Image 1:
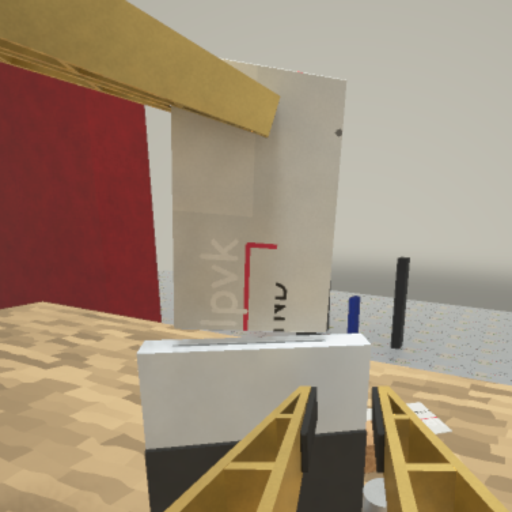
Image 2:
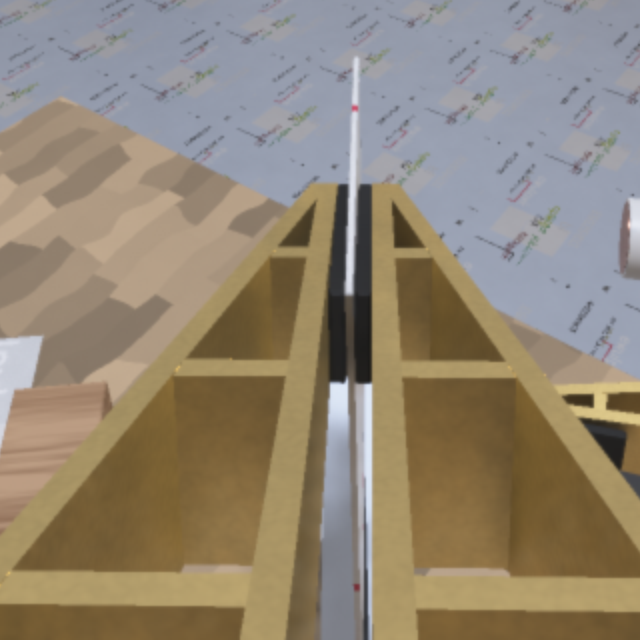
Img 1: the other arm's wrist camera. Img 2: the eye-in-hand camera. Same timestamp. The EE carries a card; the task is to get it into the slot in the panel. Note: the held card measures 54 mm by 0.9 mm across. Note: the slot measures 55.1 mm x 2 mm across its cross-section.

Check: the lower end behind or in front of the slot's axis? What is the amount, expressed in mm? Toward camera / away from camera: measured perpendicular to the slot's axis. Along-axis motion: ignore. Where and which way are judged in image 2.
0.5 mm behind
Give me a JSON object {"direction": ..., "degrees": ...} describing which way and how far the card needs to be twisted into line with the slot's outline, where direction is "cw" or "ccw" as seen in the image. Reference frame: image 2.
{"direction": "ccw", "degrees": 2}
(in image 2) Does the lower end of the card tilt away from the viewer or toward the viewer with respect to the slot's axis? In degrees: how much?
3° toward
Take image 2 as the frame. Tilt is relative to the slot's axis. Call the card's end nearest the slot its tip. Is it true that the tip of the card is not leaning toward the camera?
No
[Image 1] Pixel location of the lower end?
(253, 330)
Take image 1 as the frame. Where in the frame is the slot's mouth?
(252, 343)
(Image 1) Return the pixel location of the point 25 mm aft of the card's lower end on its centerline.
(255, 262)
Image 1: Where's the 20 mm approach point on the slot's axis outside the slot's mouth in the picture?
(251, 289)
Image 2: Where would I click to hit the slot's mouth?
(361, 561)
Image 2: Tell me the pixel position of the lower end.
(361, 544)
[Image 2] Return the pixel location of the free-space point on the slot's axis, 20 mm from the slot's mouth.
(360, 495)
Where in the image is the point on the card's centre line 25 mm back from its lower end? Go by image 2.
(359, 451)
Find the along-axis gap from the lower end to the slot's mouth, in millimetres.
4.7
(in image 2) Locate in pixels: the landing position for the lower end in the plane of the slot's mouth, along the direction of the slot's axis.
(361, 558)
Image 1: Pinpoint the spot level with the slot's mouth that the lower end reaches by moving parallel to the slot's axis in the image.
(253, 343)
